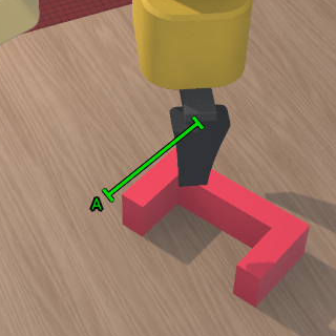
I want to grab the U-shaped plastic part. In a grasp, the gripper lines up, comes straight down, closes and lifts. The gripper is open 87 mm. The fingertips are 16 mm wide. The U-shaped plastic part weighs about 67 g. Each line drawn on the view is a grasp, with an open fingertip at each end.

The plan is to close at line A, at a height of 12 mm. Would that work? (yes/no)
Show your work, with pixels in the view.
Open fingertips: [108, 195] and [197, 122]
Way in: clear.
Between the pads: nothing. They close 5 mm to the side of it.
Answer: no
